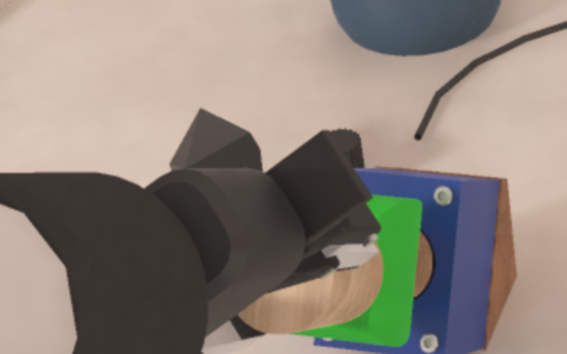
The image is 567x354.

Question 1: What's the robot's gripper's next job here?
It's lined up and straight, so guide it straight in.

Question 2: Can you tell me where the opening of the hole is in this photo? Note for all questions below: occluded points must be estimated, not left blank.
(394, 262)

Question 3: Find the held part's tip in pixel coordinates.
(393, 261)

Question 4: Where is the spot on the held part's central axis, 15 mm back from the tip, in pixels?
(378, 263)

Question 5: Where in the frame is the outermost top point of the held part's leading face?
(388, 222)

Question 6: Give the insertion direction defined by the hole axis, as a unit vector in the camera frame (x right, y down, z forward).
[0.21, 0.07, 0.97]

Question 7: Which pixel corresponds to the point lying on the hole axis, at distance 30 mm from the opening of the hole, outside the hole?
(364, 266)

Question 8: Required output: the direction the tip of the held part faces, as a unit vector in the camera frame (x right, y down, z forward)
[0.22, 0.08, 0.97]

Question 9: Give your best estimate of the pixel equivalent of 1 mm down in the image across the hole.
3.0

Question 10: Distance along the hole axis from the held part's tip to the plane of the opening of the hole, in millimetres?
0.9 mm

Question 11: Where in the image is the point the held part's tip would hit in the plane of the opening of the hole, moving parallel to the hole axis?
(394, 261)

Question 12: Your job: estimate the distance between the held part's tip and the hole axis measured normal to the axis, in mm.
0.3
